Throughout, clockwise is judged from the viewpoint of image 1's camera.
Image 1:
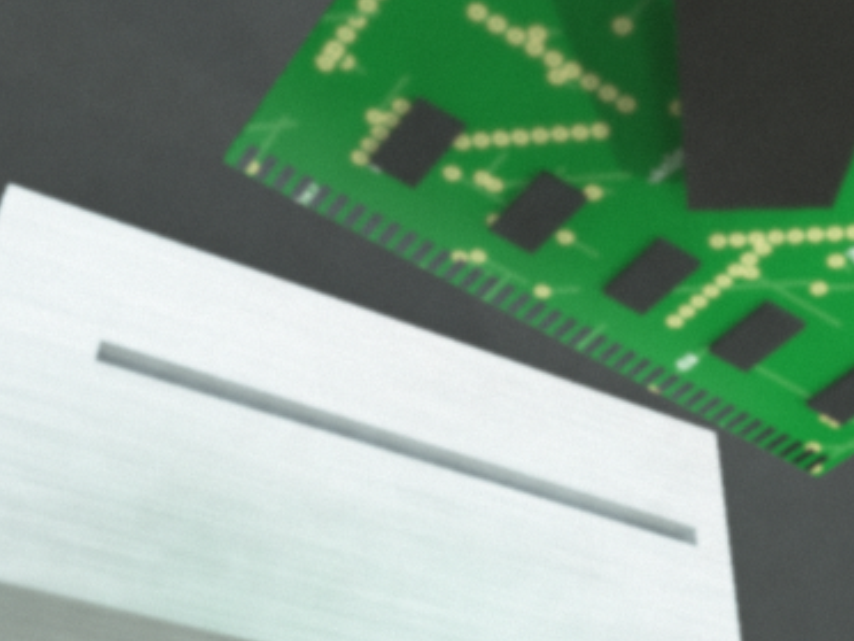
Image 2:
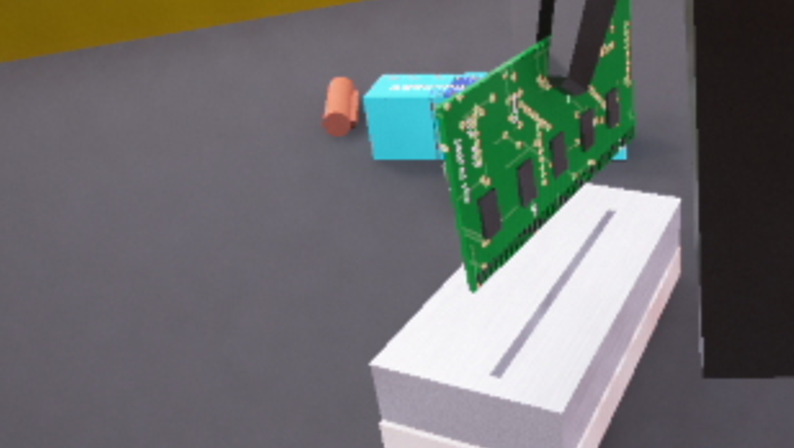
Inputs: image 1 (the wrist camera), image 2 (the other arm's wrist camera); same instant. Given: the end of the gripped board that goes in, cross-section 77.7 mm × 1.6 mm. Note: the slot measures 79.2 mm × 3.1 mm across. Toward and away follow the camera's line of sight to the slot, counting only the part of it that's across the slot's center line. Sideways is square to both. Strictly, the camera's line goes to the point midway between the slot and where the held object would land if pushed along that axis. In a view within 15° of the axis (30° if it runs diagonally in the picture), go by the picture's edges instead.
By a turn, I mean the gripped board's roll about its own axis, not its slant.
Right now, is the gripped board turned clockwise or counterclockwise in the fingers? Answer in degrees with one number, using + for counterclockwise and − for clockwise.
-7.2
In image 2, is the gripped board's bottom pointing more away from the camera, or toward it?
away
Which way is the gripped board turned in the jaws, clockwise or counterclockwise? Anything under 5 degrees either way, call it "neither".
clockwise
